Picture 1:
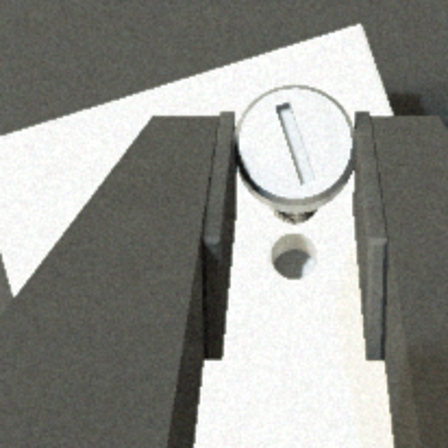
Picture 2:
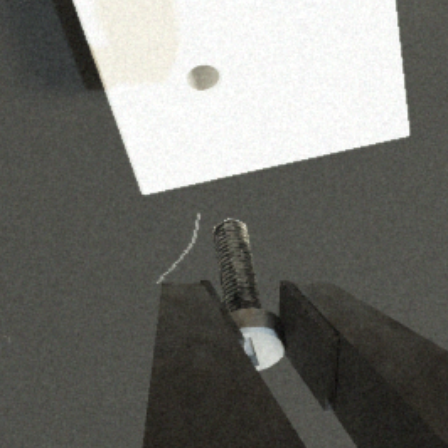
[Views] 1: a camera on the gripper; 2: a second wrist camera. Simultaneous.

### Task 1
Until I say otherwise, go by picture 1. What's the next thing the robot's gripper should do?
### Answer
It's lined up and straight, so guide it straight in.
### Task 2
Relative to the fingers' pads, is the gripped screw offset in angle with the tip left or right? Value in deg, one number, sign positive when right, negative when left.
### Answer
0
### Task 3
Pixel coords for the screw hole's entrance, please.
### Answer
[294, 255]
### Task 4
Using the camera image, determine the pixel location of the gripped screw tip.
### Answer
[294, 199]
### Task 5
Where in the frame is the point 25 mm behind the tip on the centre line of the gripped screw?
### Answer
[295, 145]
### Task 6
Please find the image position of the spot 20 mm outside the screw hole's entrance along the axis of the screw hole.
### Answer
[294, 230]
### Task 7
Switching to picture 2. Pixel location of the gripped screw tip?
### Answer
[229, 229]
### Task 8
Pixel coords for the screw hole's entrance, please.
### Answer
[203, 79]
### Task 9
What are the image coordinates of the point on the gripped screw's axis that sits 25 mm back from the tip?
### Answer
[249, 346]
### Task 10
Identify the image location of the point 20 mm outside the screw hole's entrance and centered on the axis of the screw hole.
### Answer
[214, 147]
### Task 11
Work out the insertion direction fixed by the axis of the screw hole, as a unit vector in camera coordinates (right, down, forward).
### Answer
[-0.01, -0.71, 0.71]
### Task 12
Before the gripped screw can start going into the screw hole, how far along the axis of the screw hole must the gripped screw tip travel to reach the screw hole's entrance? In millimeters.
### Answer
41.3 mm
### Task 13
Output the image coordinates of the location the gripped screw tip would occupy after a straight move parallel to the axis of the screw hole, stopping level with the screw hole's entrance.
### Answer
[203, 78]
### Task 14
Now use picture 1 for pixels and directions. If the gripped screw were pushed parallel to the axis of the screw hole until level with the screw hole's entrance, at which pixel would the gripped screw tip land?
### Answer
[294, 256]
